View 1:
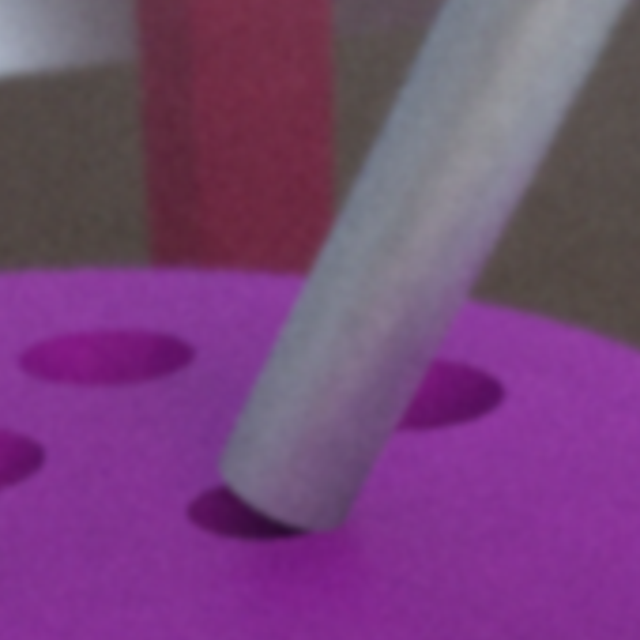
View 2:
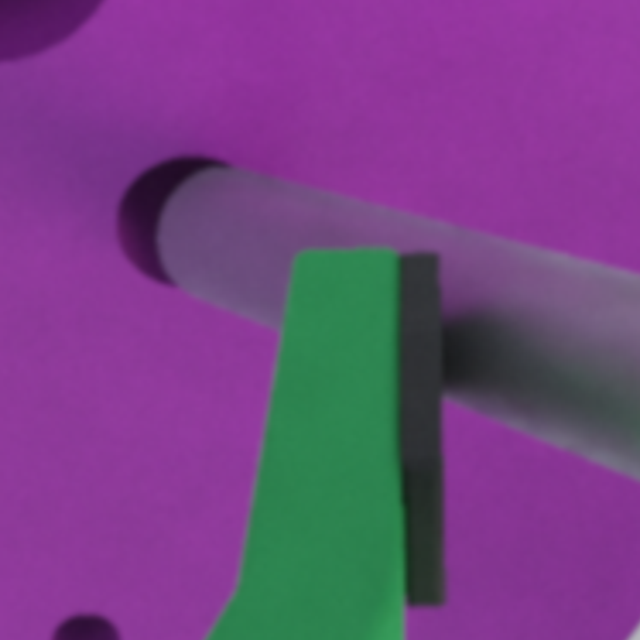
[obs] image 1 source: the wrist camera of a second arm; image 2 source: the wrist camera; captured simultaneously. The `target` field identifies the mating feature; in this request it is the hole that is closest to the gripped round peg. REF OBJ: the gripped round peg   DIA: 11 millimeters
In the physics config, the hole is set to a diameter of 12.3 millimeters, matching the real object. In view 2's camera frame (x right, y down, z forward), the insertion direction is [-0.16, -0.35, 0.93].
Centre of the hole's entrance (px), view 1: (263, 509)
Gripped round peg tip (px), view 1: (282, 487)
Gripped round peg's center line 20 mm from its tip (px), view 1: (397, 267)
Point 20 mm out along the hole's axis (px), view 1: (255, 261)
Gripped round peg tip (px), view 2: (222, 234)
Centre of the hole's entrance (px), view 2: (190, 222)
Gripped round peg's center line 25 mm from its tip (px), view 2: (343, 274)
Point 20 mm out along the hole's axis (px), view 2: (195, 344)
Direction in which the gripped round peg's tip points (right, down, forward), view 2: [-0.47, -0.01, 0.88]
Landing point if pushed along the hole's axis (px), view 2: (221, 219)
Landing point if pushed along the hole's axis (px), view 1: (283, 518)
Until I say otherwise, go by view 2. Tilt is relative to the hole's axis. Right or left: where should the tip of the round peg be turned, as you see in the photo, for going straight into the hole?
right
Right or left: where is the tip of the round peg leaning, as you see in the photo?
left
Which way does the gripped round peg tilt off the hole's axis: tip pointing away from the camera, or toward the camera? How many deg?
19 degrees away
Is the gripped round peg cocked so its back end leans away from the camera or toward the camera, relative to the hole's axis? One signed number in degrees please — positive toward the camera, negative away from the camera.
+19
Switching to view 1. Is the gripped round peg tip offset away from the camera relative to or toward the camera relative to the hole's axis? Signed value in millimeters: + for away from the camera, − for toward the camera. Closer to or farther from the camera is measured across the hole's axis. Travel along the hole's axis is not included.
-2
